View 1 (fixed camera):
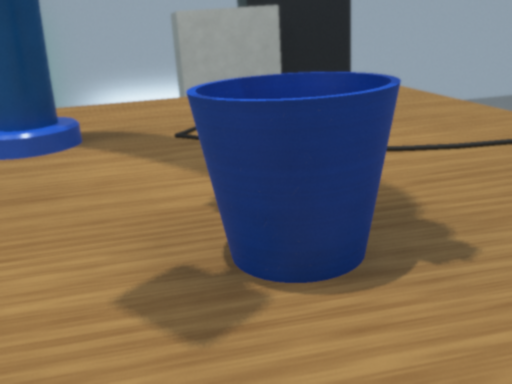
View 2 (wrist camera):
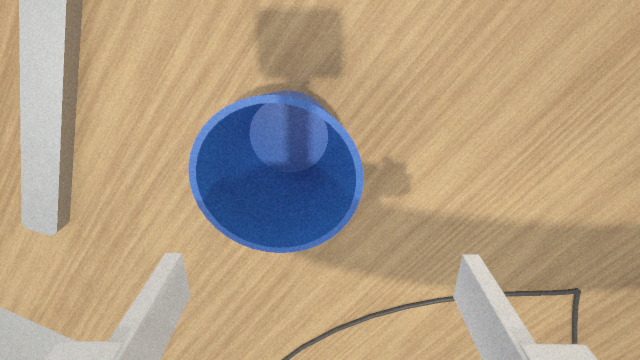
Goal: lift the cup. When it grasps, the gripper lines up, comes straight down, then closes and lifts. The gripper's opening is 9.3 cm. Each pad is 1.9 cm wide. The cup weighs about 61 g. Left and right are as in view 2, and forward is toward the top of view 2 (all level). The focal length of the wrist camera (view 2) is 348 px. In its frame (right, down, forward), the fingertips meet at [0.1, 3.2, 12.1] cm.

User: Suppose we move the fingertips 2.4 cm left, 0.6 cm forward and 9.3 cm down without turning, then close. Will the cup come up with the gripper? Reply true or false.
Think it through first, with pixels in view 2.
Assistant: Open fingertips: [200, 156] and [360, 157]
Their height above the table: 3.8 cm
Way in: clear.
The fingers overlap it by 3.6 cm from their tips.
Width at the pads: 8.3 cm
Once gripped, the pads press on it head-on.
Weight: about 61 g
Center of mass: [284, 152], 0.1 cm horizontally from the middle of where it's gripped
The pads can hold that.
Answer: true

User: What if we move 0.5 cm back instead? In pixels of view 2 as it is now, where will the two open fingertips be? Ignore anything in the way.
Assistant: [189, 282] and [454, 283]

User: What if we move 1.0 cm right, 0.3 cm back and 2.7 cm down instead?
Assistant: [235, 233] and [456, 234]

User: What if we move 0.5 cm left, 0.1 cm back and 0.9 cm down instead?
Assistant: [183, 258] and [433, 259]

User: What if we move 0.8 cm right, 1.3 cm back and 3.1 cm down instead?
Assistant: [234, 248] and [444, 249]

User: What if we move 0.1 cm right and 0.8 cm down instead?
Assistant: [197, 258] and [451, 259]

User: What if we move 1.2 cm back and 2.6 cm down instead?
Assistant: [213, 253] and [430, 254]

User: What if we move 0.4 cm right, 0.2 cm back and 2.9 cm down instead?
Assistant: [220, 231] and [440, 232]

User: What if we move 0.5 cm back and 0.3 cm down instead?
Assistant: [192, 277] and [451, 278]
